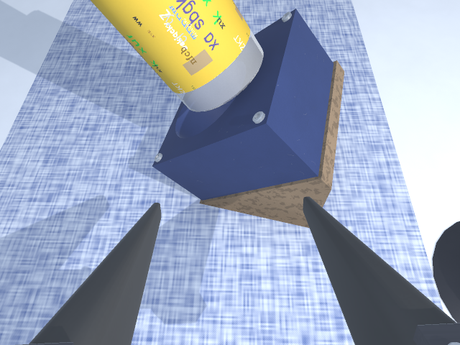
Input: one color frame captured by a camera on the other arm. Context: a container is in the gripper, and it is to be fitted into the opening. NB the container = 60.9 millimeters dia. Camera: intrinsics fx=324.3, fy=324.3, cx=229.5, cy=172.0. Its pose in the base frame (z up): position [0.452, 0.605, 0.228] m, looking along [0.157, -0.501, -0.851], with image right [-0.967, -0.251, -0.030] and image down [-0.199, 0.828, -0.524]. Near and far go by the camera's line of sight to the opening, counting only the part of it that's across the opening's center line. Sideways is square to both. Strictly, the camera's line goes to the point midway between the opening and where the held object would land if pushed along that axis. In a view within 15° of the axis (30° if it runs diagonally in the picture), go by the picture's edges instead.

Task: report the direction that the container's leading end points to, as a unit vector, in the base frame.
[-0.55, 0.03, -0.83]
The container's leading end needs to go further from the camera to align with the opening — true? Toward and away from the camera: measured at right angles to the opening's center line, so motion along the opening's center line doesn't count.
Yes
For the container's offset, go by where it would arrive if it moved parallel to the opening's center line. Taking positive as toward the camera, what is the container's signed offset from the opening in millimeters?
+7.3 mm
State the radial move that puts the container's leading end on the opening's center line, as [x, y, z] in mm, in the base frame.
[12.9, 6.0, -11.2]
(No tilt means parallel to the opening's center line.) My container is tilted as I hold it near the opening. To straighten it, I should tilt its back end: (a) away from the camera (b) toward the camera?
a
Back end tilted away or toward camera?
toward
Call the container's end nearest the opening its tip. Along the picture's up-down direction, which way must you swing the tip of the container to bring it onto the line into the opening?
Upward
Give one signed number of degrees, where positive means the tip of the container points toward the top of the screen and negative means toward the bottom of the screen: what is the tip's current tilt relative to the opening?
-7
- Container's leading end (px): (224, 79)
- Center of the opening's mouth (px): (208, 98)
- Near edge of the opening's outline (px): (222, 114)
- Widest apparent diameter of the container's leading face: 88 px
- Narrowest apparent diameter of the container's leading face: 37 px
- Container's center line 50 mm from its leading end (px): (174, 12)
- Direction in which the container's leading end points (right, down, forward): [0.55, 0.57, 0.61]
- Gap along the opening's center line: 4.0 mm
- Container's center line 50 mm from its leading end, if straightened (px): (166, 19)
